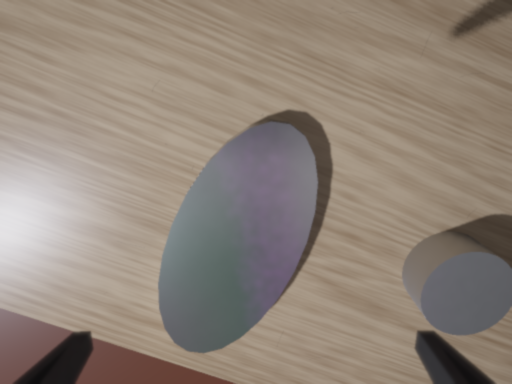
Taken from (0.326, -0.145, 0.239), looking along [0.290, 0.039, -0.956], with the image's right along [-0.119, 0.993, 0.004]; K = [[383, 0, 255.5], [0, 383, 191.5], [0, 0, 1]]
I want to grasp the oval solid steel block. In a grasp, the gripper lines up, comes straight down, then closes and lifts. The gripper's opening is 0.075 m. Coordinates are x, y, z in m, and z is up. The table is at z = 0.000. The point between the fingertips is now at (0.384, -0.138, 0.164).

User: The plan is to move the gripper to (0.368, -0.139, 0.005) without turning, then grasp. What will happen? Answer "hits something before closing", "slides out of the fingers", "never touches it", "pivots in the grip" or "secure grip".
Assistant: slides out of the fingers

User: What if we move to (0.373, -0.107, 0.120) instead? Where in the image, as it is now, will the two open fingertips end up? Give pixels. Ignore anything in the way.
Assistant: (238, 234) and (460, 234)

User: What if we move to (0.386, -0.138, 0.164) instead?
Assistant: (92, 344) and (414, 344)

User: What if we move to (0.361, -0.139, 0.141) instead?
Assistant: (123, 212) and (398, 212)
